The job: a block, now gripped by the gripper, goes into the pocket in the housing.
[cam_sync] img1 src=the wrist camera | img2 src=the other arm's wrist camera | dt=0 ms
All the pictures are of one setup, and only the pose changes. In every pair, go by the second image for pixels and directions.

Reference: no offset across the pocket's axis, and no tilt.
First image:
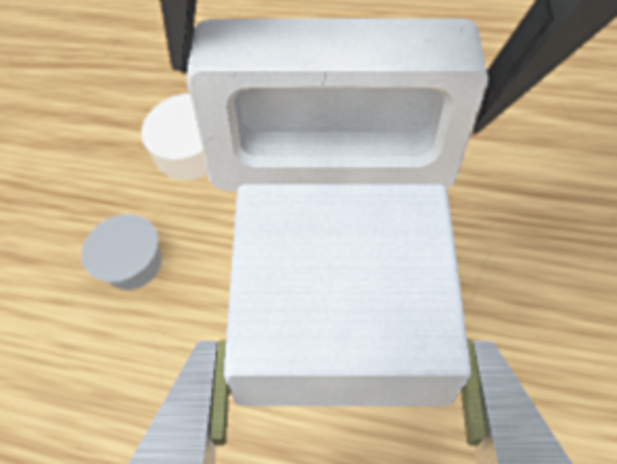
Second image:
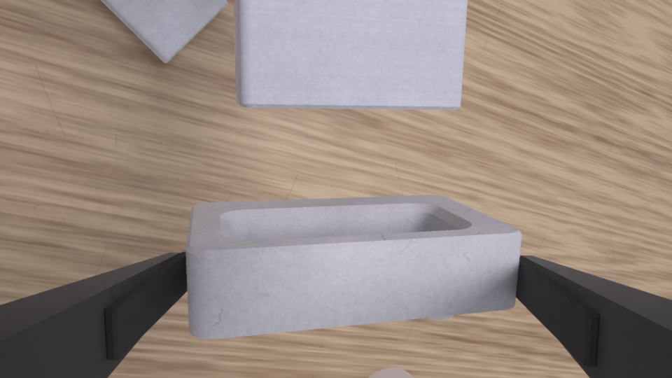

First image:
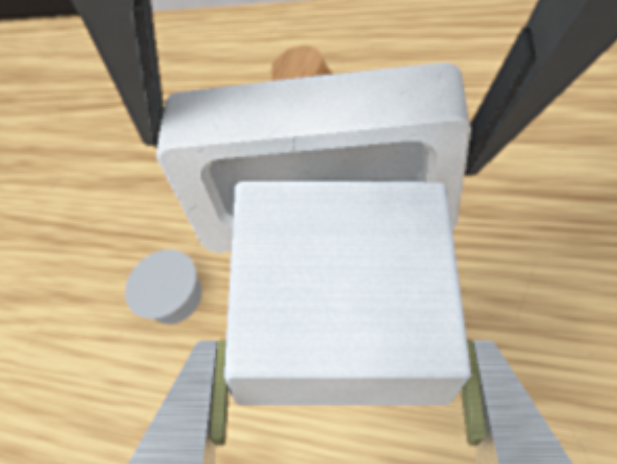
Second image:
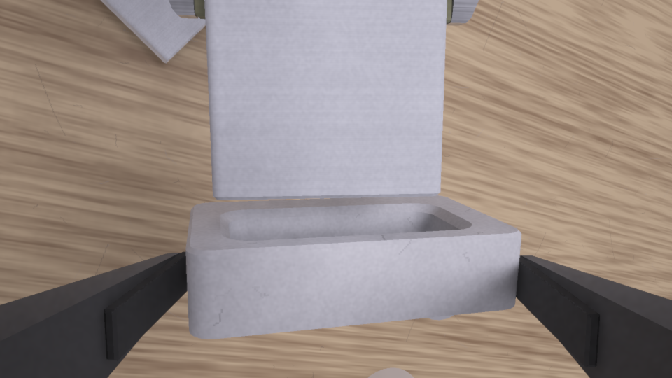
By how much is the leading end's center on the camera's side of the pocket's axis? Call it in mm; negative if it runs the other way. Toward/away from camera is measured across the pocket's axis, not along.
2.9

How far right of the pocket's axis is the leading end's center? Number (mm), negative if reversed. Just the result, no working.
-3.9
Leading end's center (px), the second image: [326, 191]
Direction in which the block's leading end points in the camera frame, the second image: [0.00, 0.99, 0.16]

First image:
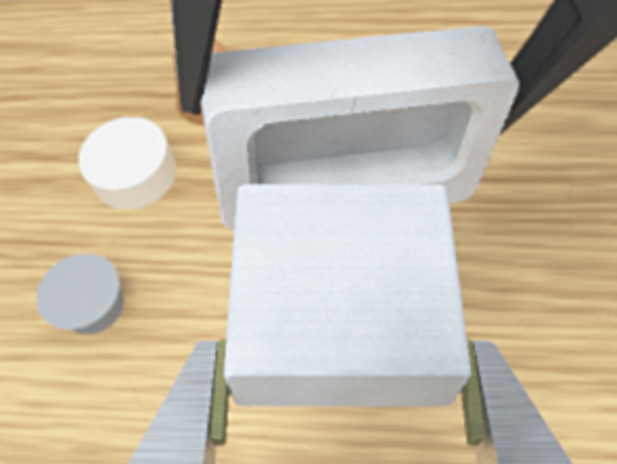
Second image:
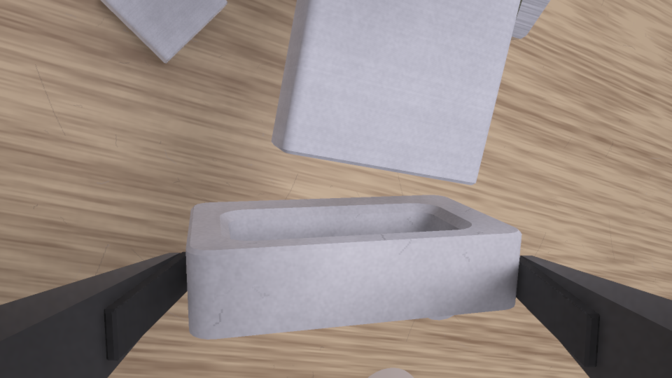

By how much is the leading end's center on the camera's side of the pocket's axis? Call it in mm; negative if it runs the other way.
-5.7

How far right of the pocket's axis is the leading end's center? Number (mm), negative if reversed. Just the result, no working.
5.9
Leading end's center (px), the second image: [372, 164]
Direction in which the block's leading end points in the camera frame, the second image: [-0.20, 0.97, 0.14]

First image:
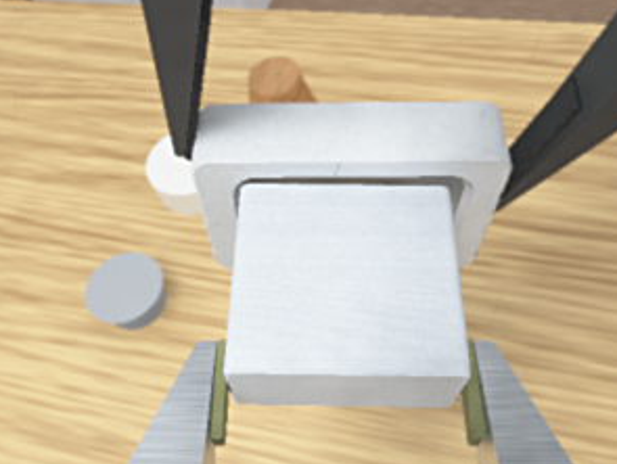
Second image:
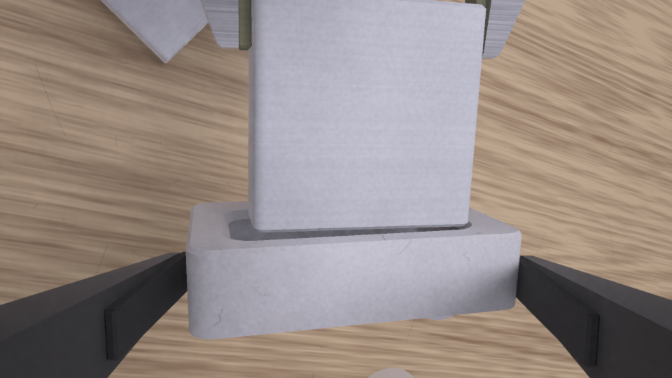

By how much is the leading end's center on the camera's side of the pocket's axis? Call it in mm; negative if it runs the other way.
2.0

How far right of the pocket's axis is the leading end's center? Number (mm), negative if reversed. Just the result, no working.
2.6
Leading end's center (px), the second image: [356, 219]
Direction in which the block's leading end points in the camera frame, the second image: [-0.03, 0.98, 0.18]
